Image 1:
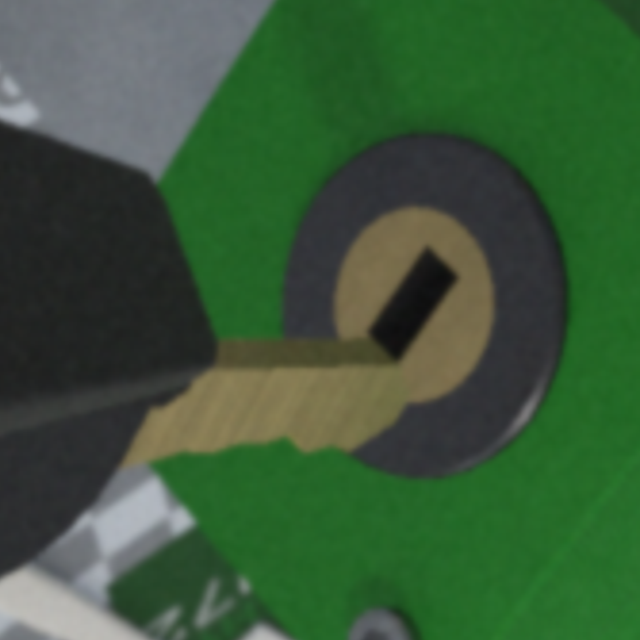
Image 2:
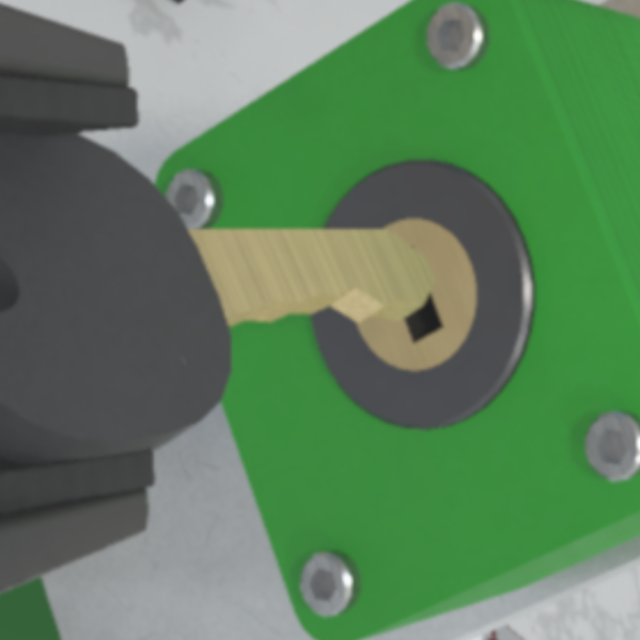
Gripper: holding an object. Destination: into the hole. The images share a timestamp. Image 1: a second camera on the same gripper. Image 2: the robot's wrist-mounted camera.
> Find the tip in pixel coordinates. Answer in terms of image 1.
(388,395)
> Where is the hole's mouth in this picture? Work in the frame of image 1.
(412,304)
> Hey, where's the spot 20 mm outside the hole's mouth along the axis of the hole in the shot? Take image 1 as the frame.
(217,295)
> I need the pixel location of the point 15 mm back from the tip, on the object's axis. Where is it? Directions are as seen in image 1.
(229,403)
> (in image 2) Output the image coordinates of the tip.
(417,276)
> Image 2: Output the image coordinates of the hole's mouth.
(413,294)
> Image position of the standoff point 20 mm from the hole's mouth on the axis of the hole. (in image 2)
(243,298)
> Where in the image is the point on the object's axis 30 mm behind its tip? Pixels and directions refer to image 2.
(115,289)
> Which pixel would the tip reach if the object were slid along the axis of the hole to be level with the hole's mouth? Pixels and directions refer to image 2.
(484,276)
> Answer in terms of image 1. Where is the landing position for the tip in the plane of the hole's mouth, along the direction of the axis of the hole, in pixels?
(467,394)
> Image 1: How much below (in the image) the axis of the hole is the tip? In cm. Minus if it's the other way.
0.6
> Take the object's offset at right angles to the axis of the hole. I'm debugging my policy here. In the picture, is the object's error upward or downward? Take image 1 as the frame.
Downward
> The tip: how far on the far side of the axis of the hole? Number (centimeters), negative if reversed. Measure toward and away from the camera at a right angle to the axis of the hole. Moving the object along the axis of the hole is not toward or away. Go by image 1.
-0.5
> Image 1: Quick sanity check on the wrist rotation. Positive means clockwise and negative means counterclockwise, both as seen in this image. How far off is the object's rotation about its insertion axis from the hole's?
-4°
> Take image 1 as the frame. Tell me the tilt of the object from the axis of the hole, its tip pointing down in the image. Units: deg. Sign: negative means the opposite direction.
-1
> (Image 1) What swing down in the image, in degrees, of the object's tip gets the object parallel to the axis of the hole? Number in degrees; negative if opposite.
1
